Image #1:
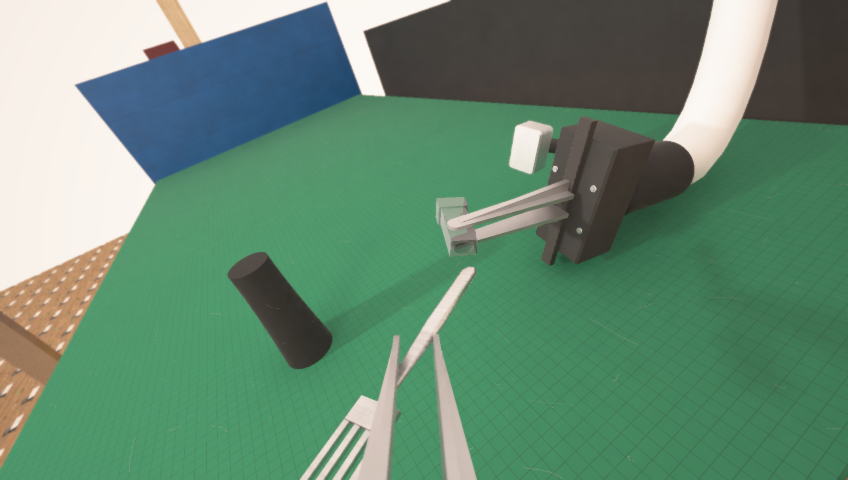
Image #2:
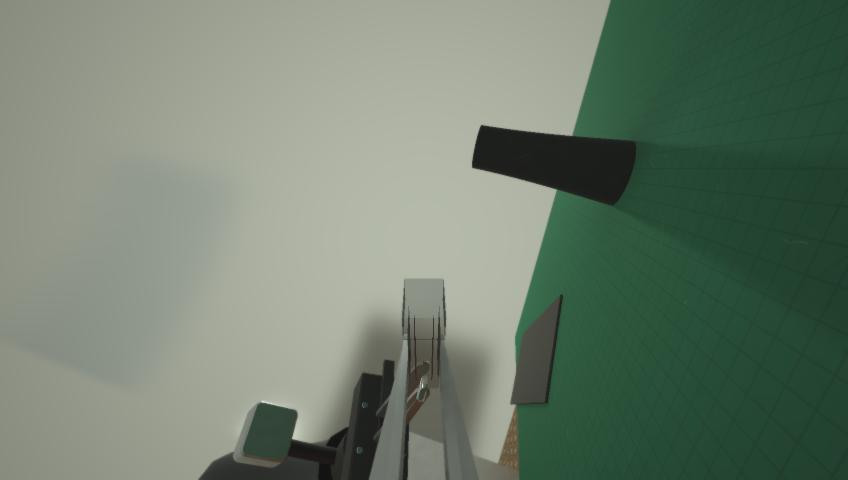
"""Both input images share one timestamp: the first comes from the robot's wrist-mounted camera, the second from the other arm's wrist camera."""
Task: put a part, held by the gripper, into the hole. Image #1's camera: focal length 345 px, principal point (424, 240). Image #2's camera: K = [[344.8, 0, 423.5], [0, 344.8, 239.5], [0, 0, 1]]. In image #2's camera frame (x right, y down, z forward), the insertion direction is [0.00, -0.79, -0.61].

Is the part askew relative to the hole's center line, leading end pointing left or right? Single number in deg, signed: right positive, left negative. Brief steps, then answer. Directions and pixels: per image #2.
Leading end at (421, 394)
10 mm back along its center line: (422, 391)
If it were straight, that would be at (422, 404)
The difference has a component of 0.3 px right
At about 1.98 px/mm, that's 0.3 / 1.98 = 0.2 mm
Its tail end leans asin(0.2 / 10) = 1° that way, so its leading end points left
Answer: -1

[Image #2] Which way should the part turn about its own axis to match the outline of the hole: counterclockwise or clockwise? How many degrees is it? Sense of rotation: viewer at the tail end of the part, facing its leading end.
clockwise, 17°

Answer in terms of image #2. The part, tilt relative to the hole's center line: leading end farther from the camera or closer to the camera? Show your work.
Leading end at (421, 394)
10 mm back along its center line: (422, 391)
If it were straight, that would be at (422, 404)
The difference has a component of 11.3 px farther from the camera
At about 1.93 px/mm, that's 11.3 / 1.93 = 5.9 mm
Its tail end leans asin(5.9 / 10) = 36° that way, so its leading end points closer to the camera
Answer: closer

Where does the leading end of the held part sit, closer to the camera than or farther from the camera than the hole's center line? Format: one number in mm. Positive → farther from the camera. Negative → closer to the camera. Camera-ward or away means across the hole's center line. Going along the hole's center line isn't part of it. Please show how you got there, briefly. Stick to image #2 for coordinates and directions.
Image #2: leading end at (421, 394), hole at (423, 371)
Image #1: leading end at (471, 268), hole at (464, 248)
Let g be the gap along the axis, d the offset away from image #2's camera, and s the offset to the right in image #2
s ≈ -1.0 mm
In image #2 it looks 10.2 mm out along the axis: 0.52 g - 0.85 d = 10.2
In image #1 it looks 0.1 mm across the axis (right is positive): -0.94 d - 0.34 s = 0.1
Solving: g = 20.0 mm, d = 0.3 mm
Answer: 0.3

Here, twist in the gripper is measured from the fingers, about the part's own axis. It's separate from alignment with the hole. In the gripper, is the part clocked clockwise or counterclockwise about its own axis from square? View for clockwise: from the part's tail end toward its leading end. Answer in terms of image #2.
counterclockwise
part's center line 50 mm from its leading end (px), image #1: (427, 334)
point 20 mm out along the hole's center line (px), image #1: (471, 270)
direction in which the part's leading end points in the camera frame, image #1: [0.49, -0.52, 0.70]
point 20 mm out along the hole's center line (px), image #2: (423, 394)
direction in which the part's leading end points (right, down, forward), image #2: [-0.01, -0.28, -0.96]
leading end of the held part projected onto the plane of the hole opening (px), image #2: (421, 370)
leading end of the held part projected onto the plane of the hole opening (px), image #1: (463, 246)
